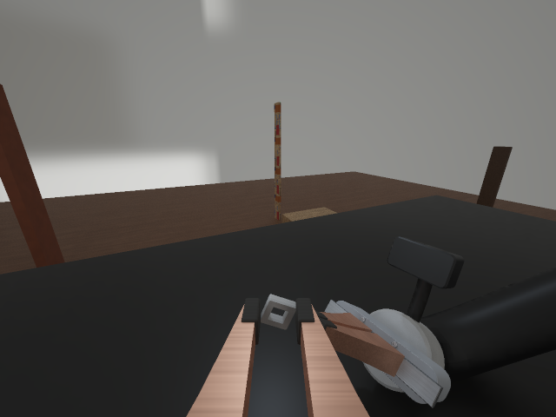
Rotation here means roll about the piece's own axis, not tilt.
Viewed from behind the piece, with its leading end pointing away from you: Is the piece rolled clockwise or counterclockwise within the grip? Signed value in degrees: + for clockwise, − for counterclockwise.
21
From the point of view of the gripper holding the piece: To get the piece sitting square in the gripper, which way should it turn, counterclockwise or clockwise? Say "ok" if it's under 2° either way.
counterclockwise
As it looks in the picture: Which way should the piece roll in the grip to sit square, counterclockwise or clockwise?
counterclockwise
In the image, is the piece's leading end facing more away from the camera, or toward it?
away
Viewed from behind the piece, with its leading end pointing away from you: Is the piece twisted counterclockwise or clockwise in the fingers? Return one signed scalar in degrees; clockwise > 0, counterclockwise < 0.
21
